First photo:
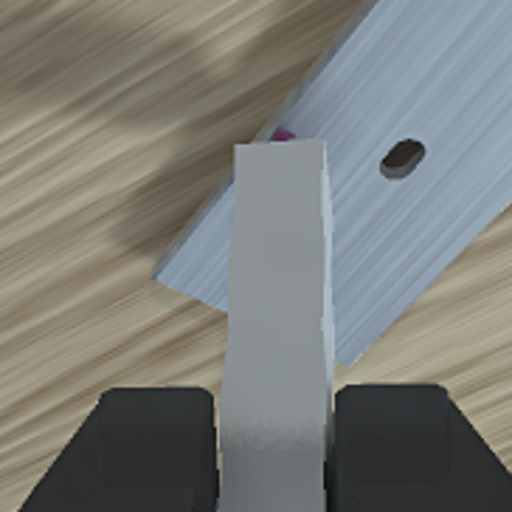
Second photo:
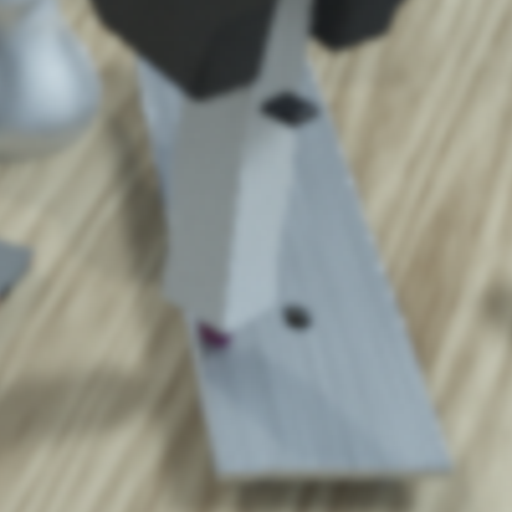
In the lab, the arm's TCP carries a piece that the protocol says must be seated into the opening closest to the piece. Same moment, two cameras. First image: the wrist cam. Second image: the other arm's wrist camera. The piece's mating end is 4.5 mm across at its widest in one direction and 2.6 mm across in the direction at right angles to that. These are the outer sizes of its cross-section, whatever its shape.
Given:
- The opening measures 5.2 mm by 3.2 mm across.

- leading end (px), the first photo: [285, 149]
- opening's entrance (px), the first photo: [402, 159]
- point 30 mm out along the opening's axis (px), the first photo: [428, 399]
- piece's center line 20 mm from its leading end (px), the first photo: [282, 298]
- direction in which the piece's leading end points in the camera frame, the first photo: [0.01, -0.70, 0.71]
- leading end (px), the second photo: [213, 337]
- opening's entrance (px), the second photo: [296, 316]
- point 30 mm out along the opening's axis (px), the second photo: [342, 69]
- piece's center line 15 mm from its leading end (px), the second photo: [226, 220]
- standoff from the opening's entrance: 0.4 mm
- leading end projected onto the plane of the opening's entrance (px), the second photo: [213, 341]
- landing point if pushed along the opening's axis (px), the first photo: [285, 146]
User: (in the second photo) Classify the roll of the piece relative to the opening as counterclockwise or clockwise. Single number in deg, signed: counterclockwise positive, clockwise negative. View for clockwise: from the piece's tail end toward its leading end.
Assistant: 39.1
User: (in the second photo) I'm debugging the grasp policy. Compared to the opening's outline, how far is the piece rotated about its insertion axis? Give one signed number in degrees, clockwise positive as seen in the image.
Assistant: -39.1°
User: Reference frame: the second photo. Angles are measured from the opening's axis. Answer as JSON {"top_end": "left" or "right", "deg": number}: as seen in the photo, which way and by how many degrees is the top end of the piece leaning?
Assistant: {"top_end": "left", "deg": 1.9}
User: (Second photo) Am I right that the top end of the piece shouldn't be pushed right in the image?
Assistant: No
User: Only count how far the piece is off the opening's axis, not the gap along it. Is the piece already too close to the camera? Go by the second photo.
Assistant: Yes
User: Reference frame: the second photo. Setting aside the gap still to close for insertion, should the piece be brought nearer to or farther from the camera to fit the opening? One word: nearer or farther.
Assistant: farther
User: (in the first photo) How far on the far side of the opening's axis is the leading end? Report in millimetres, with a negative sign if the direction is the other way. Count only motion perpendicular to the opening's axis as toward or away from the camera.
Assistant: -2.6
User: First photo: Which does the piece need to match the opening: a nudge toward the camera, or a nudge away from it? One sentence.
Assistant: It needs a nudge away from the camera.
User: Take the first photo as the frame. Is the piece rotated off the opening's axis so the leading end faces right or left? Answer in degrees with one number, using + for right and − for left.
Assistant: 1.5
